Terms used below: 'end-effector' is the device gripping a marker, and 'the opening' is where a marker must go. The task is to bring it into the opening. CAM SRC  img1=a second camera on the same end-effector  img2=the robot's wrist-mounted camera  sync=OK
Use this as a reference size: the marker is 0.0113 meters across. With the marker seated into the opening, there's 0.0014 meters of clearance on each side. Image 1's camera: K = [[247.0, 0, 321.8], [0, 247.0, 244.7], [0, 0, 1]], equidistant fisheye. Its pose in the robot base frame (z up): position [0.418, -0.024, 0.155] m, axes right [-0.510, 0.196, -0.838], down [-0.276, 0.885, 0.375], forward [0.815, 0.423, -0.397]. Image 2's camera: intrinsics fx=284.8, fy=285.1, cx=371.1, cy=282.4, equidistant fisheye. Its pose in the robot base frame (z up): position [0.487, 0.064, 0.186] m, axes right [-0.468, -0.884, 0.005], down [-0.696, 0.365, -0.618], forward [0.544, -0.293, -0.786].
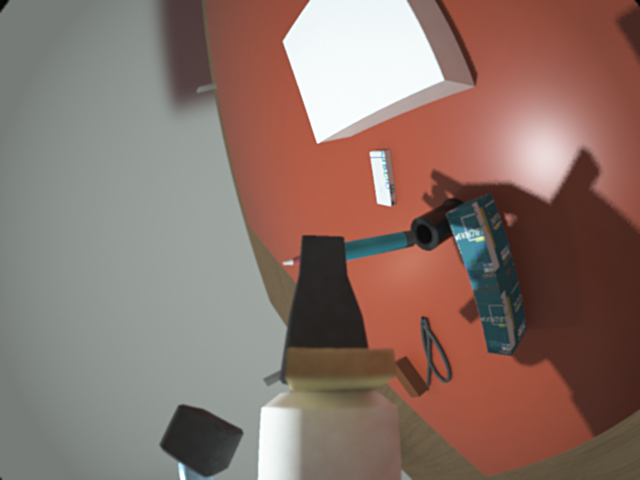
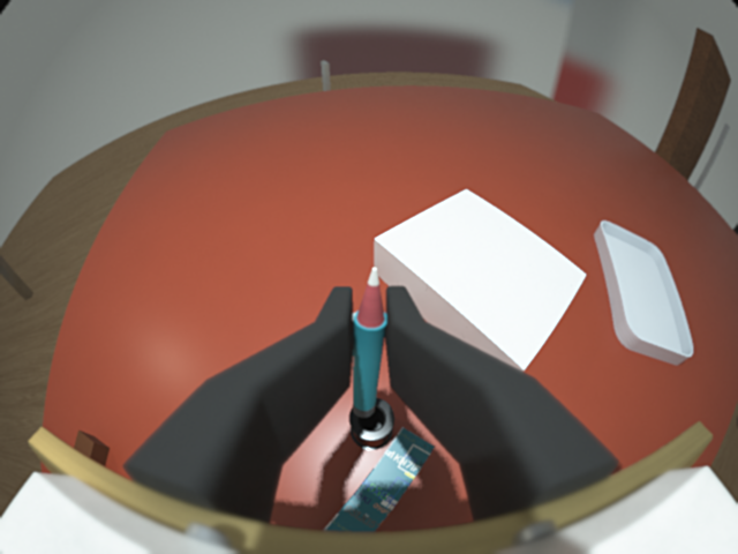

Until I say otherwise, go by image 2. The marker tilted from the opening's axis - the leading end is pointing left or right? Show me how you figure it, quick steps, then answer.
Leading end at (363, 408)
50 mm back along its center line: (368, 349)
If it were straight, that would be at (360, 377)
The difference has a component of 7.3 px right
At about 2.72 px/mm, that's 7.3 / 2.72 = 2.7 mm
Its tail end leans asin(2.7 / 50) = 3° that way, so its leading end points left
Answer: Left
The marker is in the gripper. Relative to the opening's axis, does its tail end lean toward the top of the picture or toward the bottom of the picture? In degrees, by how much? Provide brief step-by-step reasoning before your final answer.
Leading end at (363, 408)
50 mm back along its center line: (368, 349)
If it were straight, that would be at (360, 377)
The difference has a component of 30.5 px toward the top of the picture
At about 2.49 px/mm, that's 30.5 / 2.49 = 12.2 mm
Its tail end leans asin(12.2 / 50) = 14° that way, so its leading end points toward the bottom of the picture
Answer: 14° up
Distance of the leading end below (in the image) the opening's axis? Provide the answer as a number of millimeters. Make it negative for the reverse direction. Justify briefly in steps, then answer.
Leading end at (363, 408), opening at (371, 418)
Gap along the axis ≈ 6.1 mm
Pushed straight in, it lands at (363, 411)
Its miss has a component of 7.0 px toward the top of the picture
Scale that way ≈ 1.78 px/mm
Offset = 7.0 / 1.78 = 3.9 mm
Answer: -3.9
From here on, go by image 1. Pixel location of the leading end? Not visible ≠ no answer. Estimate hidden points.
(411, 238)
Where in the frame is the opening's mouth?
(423, 234)
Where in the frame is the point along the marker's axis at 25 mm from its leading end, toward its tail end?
(381, 244)
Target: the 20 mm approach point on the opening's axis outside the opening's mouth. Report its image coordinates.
(404, 245)
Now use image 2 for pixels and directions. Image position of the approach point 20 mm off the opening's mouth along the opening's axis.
(371, 410)
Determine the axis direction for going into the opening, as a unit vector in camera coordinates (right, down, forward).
[-0.01, 0.62, 0.79]
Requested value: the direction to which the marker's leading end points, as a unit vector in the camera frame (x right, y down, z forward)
[-0.06, 0.79, 0.61]
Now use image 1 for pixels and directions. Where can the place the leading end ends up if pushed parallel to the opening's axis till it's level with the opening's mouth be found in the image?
(417, 235)
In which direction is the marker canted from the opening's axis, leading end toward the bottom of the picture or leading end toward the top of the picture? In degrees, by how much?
14° down
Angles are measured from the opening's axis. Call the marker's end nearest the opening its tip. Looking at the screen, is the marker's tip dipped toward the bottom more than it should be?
Yes
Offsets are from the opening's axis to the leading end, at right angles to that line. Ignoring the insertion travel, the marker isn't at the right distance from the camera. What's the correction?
Bring it closer to the camera.
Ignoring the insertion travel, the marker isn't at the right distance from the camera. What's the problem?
It's too far from the camera.
